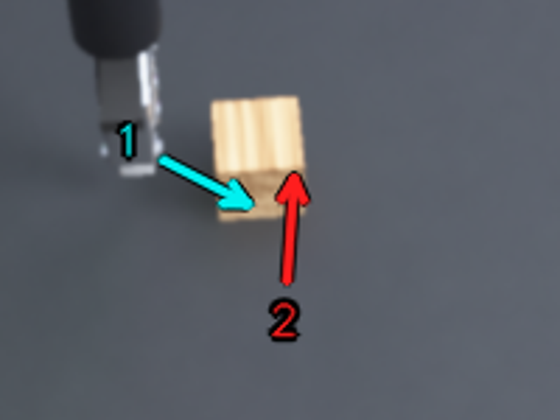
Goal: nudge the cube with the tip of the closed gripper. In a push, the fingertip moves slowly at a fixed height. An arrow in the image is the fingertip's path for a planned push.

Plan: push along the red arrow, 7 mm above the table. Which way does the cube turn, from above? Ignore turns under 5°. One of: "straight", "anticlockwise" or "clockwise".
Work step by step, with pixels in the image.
The push goes from (286, 280) to (294, 177).
In the image, it goes mostly up.
The center of mass is at (258, 159). Projected to the push's height, it's at (258, 170).
The push's line passes right of the center of mass.
Pushing up, right of the center of mass, turns it counterclockwise.
Answer: anticlockwise
